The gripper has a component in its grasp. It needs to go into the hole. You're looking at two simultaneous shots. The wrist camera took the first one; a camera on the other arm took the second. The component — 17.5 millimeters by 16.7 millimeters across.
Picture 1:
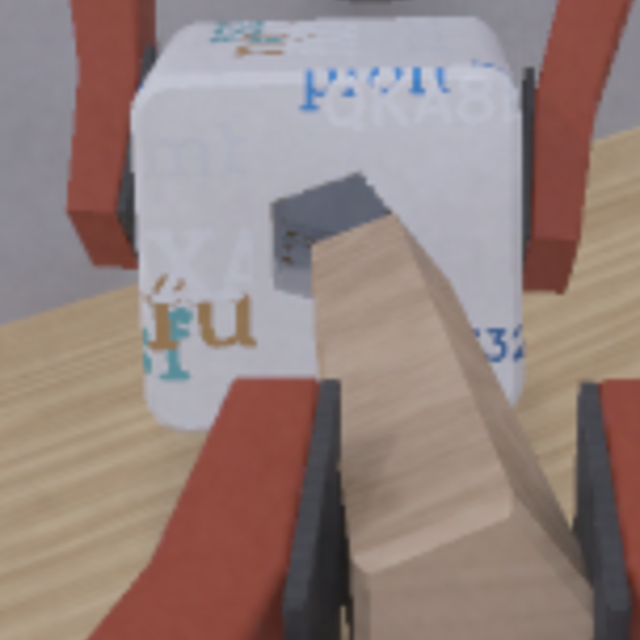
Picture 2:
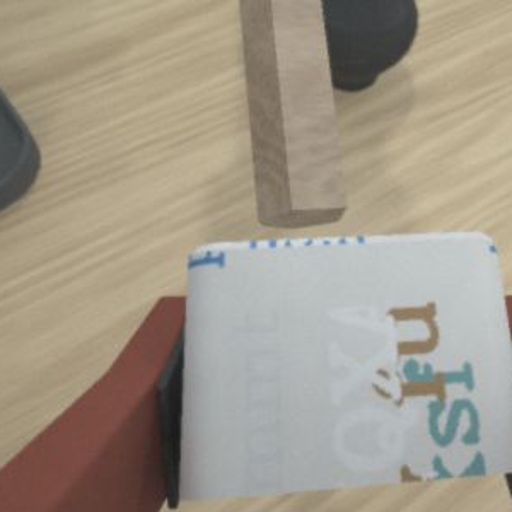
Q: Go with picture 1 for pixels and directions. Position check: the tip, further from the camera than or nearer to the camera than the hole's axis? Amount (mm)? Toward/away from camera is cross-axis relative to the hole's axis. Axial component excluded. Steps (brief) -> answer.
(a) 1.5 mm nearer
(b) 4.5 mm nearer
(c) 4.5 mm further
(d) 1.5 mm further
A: Picture 1: tip at (373, 283), hole at (337, 245)
Picture 2: tip at (306, 221), hole at (333, 266)
Let g be the gap along the axis, d the offset away from picture 1's camera, and s the offset to the right in picture 1
s ≈ 4.6 mm
In picture 1 it looks 4.3 mm out along the axis: 0.33 g + 0.94 d - 0.03 s = 4.3
In picture 2 it looks 8.8 mm out along the axis: 0.98 g - 0.21 d = 8.8
Solving: g = 9.3 mm, d = 1.5 mm
Answer: d
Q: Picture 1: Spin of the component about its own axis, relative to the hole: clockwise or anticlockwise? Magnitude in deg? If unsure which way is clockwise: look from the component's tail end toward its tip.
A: 0°
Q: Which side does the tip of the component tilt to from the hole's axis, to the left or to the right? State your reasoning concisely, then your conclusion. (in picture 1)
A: Tip at (373, 283)
50 mm back along its center line: (411, 415)
If it were straight, that would be at (373, 483)
The difference has a component of 35.3 px to the right
At about 11.09 px/mm, that's 35.3 / 11.09 = 3.2 mm
Its tail end leans asin(3.2 / 50) = 4° that way, so its tip points to the left
Answer: left
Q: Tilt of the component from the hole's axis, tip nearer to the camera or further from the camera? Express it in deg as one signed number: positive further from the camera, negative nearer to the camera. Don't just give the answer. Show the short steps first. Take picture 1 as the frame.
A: Tip at (373, 283)
50 mm back along its center line: (411, 415)
If it were straight, that would be at (373, 483)
The difference has a component of 66.0 px nearer to the camera
At about 10.36 px/mm, that's 66.0 / 10.36 = 6.4 mm
Its tail end leans asin(6.4 / 50) = 7° that way, so its tip points further from the camera
Answer: 7
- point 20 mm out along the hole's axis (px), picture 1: (333, 304)
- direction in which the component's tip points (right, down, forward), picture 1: [-0.14, -0.05, 0.99]
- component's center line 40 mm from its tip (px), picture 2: (286, 33)
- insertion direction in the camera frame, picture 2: [0.07, 0.92, -0.40]
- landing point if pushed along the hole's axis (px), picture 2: (308, 269)
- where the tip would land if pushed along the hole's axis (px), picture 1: (373, 257)
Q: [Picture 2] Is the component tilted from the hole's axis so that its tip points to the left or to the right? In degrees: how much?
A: right, 4°
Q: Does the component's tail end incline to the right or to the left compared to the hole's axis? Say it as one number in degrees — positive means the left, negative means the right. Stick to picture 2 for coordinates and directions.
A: 4
